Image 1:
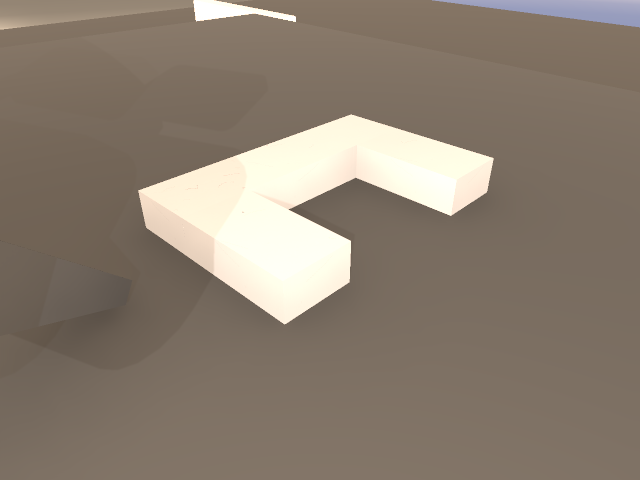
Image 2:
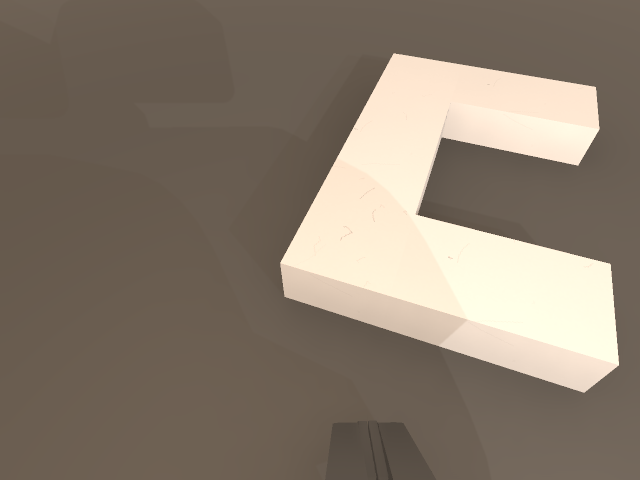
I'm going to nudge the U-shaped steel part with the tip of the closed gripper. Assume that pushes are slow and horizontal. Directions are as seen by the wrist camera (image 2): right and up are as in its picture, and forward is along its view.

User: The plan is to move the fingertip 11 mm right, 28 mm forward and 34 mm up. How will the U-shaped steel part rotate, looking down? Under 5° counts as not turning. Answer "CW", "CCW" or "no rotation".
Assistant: no rotation

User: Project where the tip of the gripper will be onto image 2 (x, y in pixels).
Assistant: (393, 272)
